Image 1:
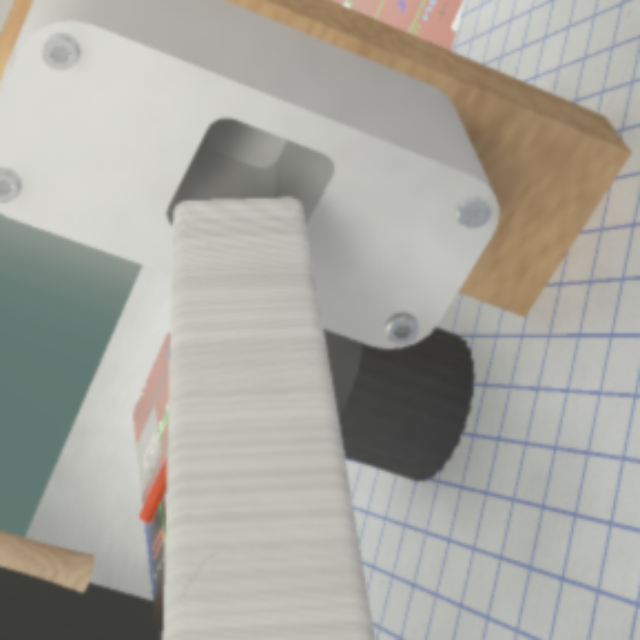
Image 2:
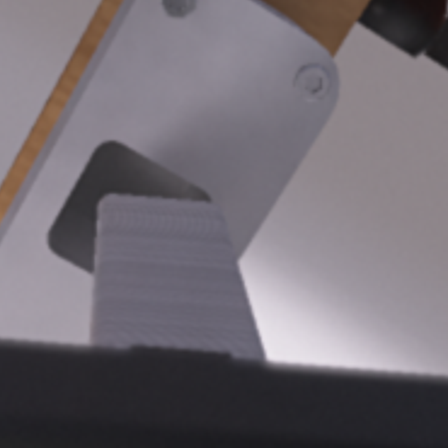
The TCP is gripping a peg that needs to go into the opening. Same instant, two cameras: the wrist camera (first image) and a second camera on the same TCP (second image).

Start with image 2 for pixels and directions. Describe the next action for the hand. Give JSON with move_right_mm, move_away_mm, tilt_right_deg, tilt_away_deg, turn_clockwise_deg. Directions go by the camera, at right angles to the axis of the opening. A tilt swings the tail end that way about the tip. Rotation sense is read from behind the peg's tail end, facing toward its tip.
{"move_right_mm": -4.0, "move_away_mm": -2.8, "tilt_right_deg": 0, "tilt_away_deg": 0, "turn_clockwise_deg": 25}
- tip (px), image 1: [239, 254]
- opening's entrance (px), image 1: [250, 192]
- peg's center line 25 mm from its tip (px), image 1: [246, 361]
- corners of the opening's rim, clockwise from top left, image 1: [215, 111], [341, 160], [282, 267], [159, 223]
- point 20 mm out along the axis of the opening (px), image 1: [256, 264]
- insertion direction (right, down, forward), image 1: [-0.06, -0.39, 0.92]
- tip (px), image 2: [156, 258]
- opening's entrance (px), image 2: [129, 223]
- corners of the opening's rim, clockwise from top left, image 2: [104, 133], [219, 199], [153, 307], [39, 246]
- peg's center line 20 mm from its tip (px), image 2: [160, 301]
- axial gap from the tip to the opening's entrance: 10.8 mm
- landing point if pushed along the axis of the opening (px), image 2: [154, 238]
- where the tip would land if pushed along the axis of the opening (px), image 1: [236, 216]
